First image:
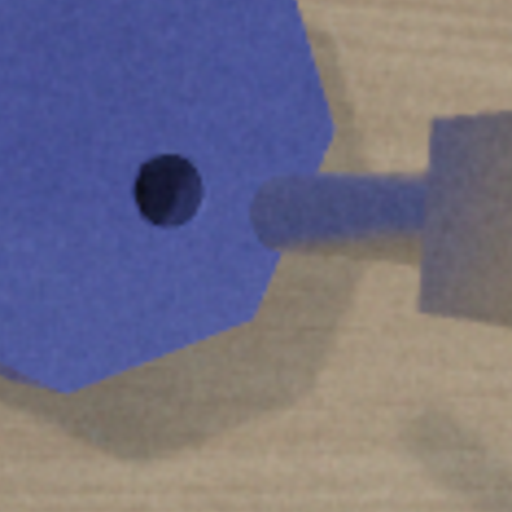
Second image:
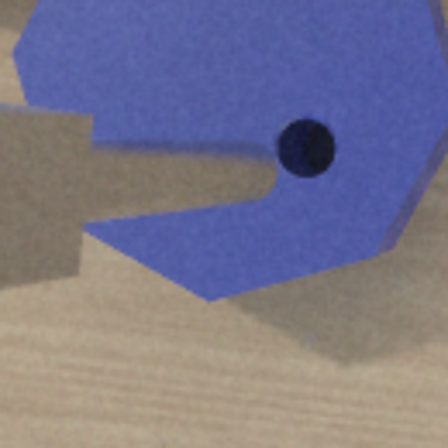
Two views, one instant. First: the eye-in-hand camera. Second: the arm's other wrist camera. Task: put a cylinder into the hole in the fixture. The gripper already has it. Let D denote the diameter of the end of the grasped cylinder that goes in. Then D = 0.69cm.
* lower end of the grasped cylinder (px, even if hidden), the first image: (284, 213)
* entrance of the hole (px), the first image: (171, 190)
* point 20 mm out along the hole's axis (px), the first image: (249, 186)
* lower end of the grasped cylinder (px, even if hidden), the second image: (248, 171)
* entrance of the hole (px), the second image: (305, 148)
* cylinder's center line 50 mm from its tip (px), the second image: (12, 185)
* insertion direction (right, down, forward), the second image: [0.07, -0.08, 0.99]
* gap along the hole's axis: 28.6 mm
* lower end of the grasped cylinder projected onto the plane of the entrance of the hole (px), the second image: (302, 168)
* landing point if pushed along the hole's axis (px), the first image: (168, 216)

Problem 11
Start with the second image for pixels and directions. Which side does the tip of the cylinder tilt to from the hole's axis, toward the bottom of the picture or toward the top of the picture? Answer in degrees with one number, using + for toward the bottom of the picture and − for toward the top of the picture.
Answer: -1

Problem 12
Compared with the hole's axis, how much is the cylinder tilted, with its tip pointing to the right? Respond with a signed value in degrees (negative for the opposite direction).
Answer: +7

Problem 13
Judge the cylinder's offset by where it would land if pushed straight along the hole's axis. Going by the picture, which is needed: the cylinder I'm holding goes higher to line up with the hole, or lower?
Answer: higher

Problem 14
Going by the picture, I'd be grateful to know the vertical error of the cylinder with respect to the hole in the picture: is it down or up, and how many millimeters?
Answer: Down, 2.5 mm
